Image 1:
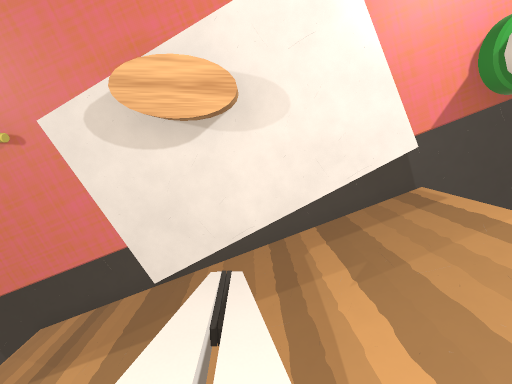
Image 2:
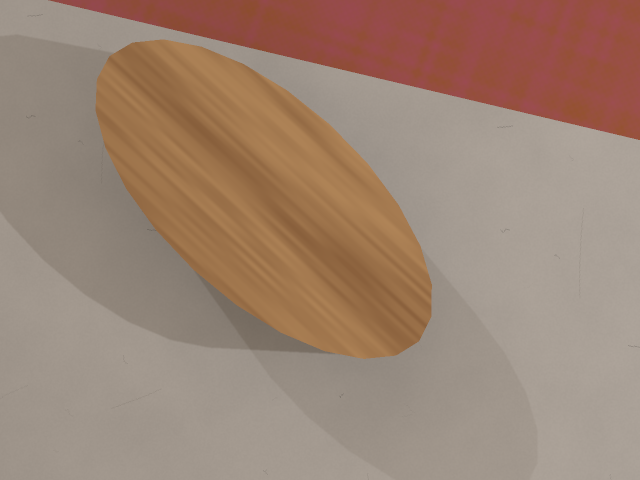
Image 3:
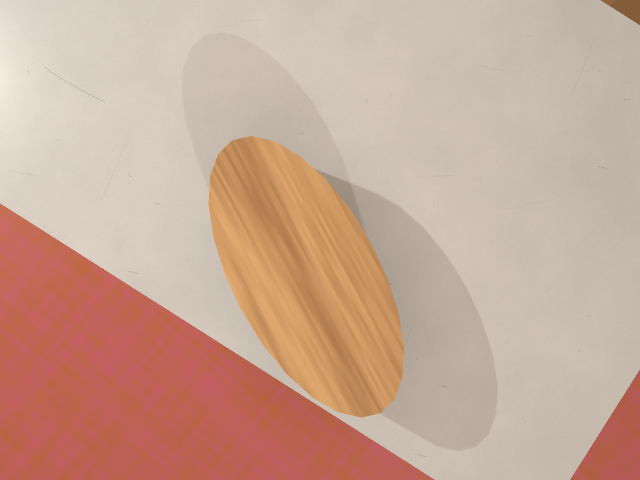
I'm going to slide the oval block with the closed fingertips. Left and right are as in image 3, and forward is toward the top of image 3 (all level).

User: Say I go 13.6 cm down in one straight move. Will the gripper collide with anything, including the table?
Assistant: No
